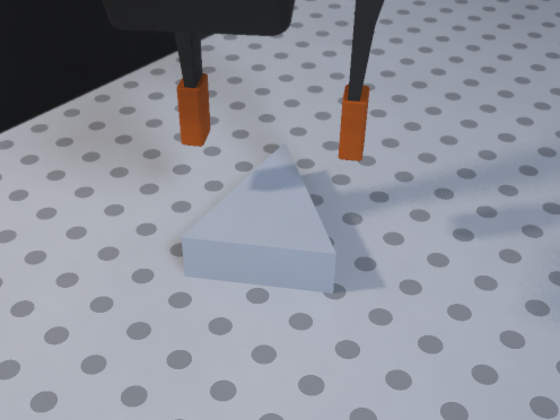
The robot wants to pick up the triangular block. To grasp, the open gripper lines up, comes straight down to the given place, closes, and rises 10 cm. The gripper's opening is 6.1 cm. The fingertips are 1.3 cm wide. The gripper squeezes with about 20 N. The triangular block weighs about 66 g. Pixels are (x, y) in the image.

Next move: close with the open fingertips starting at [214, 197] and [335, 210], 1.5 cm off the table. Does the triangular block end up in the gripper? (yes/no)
yes
